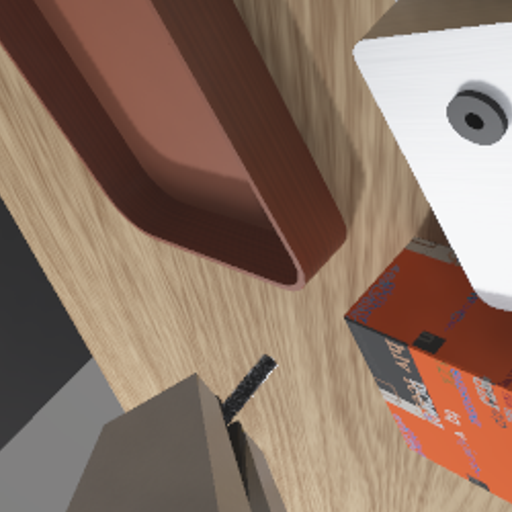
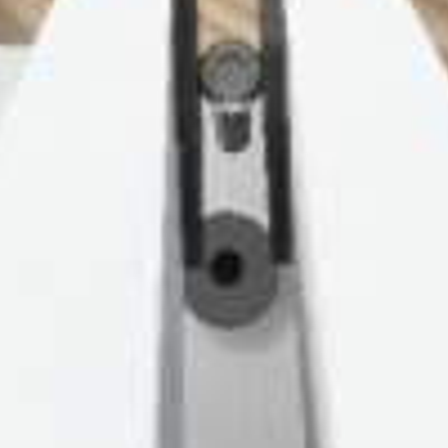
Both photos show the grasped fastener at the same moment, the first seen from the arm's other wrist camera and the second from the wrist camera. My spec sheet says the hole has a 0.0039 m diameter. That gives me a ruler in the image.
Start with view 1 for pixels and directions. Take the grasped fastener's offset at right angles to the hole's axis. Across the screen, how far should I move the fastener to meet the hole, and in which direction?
1.0 mm to the right
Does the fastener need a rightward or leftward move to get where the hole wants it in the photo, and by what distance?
Rightward, 1.0 mm
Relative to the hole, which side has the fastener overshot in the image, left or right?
Left
